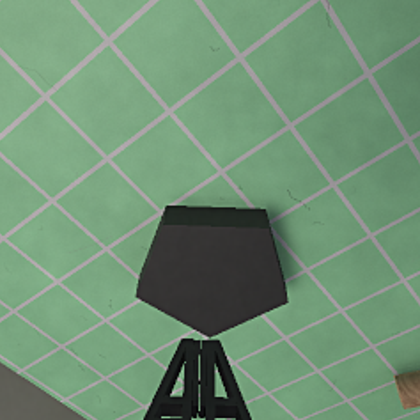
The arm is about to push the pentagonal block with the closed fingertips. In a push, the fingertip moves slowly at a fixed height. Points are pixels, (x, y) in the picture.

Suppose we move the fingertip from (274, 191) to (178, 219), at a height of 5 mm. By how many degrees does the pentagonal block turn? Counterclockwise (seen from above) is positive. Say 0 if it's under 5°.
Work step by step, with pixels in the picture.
In the picture, it goes mostly left.
The center of mass is at (212, 270). Projected to the push's height, it's at (213, 266).
The push's line passes above the center of mass.
Pushing left, above the center of mass, turns it counterclockwise.
Answer: 12
